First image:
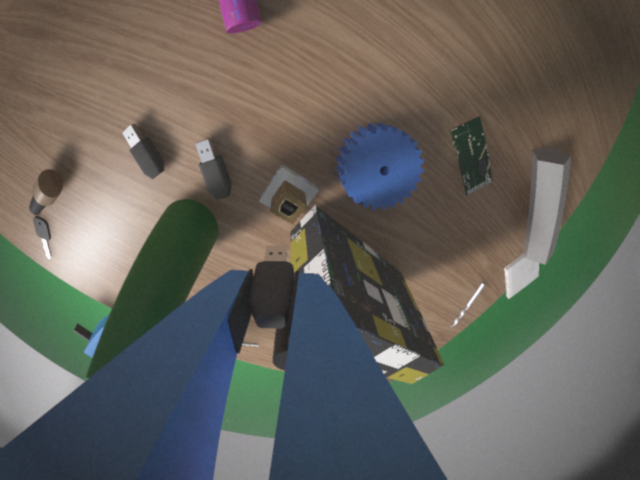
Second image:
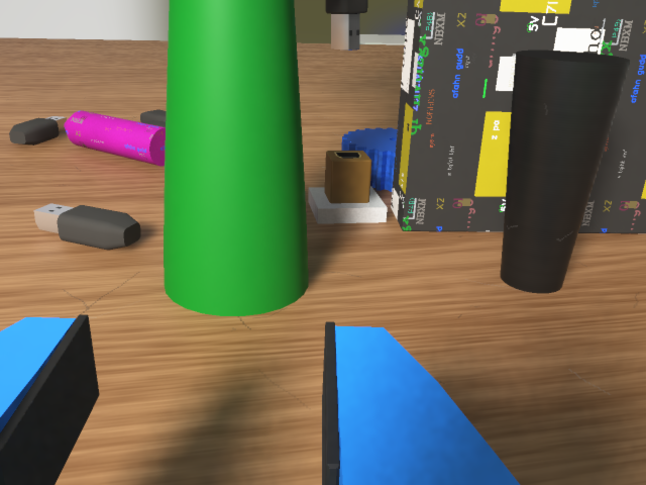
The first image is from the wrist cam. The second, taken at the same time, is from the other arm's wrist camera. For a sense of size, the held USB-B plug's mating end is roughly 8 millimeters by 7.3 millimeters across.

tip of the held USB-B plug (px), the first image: (277, 252)
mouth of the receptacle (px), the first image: (288, 208)
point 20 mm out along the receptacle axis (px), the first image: (288, 227)
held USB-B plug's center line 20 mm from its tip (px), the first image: (273, 285)
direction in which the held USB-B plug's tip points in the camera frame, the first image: [-0.08, -0.52, 0.85]
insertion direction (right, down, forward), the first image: [-0.10, -0.56, 0.82]
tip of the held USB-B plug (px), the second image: (346, 49)
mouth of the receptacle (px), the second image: (348, 155)
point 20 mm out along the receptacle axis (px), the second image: (351, 101)
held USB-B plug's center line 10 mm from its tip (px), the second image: (346, 19)
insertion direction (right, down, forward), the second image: [-0.04, 0.92, 0.39]
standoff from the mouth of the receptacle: 39 mm
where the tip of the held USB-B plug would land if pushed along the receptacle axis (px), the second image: (341, 157)
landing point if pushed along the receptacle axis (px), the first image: (280, 209)

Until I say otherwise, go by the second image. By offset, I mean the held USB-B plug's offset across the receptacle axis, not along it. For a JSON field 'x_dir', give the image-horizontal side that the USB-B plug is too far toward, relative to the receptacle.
left

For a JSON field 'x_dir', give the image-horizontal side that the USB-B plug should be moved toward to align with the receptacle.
right

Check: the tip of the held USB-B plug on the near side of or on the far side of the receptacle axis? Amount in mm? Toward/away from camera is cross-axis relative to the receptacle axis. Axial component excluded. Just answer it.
near side, 4 mm

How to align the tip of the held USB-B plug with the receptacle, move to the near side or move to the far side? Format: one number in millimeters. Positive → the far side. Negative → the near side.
+4

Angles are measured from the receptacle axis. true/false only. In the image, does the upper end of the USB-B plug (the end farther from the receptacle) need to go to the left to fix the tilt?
false

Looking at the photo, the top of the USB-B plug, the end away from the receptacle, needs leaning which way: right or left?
right

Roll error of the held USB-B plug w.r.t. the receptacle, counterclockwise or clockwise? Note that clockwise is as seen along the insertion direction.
counterclockwise

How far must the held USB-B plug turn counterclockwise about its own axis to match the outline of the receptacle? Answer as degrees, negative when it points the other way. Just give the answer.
-34

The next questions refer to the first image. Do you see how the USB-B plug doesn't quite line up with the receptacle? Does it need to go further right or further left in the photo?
It needs to go further right.

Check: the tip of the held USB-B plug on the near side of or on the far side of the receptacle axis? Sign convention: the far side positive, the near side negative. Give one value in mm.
+1

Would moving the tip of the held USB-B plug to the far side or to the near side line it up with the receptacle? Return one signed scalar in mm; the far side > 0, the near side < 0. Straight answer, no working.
-1

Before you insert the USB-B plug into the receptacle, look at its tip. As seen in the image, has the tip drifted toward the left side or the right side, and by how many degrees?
The right side, 2 degrees

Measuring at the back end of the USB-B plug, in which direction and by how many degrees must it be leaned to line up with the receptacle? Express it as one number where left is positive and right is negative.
-2°
